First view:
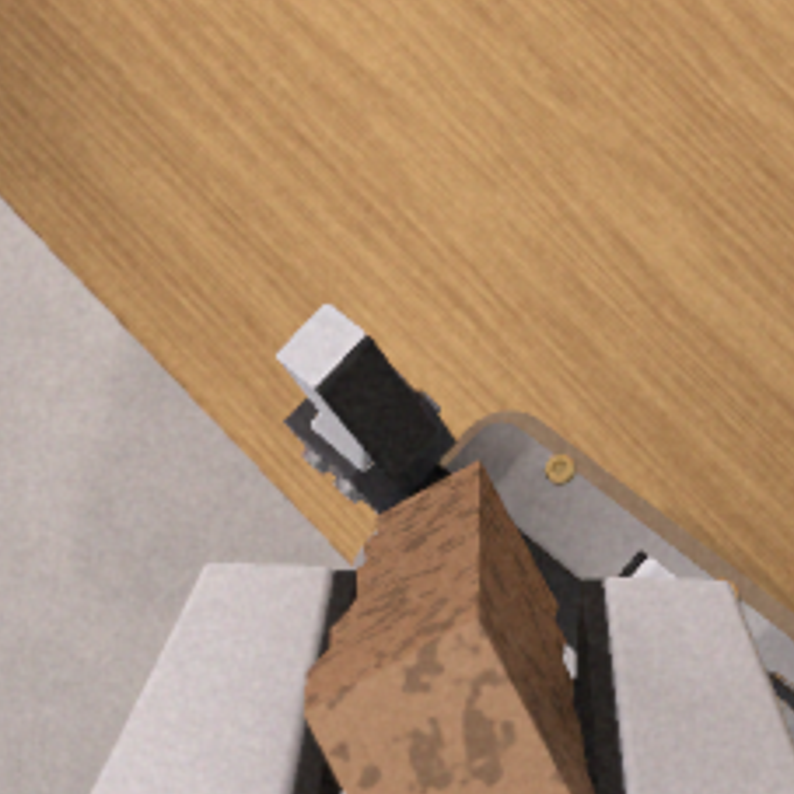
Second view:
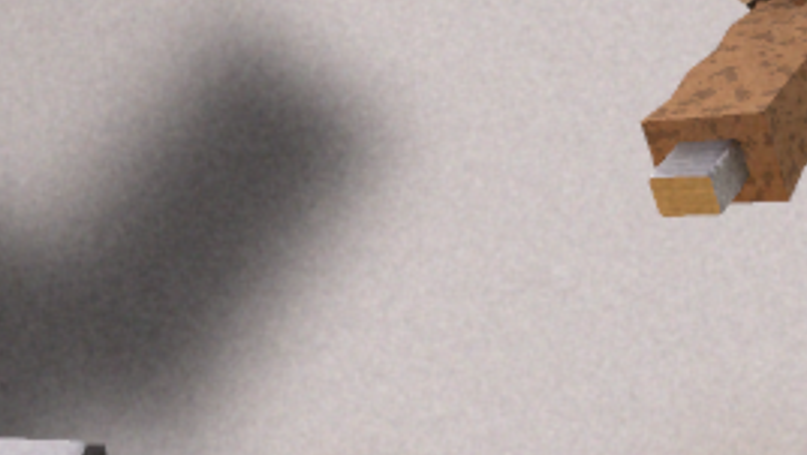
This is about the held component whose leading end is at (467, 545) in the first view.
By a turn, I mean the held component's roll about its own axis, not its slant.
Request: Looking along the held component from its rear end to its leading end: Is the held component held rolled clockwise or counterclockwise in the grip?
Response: Counterclockwise
